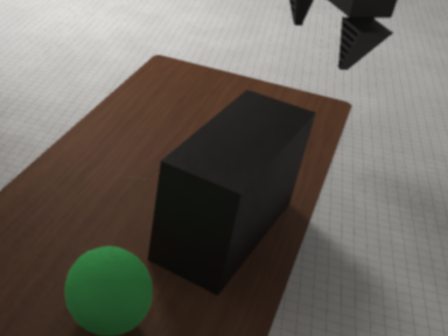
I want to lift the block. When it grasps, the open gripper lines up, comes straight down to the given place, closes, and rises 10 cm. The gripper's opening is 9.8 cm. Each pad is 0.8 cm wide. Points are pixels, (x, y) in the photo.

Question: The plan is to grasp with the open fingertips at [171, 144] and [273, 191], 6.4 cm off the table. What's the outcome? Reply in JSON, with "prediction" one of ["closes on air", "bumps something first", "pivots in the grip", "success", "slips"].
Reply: {"prediction": "success"}
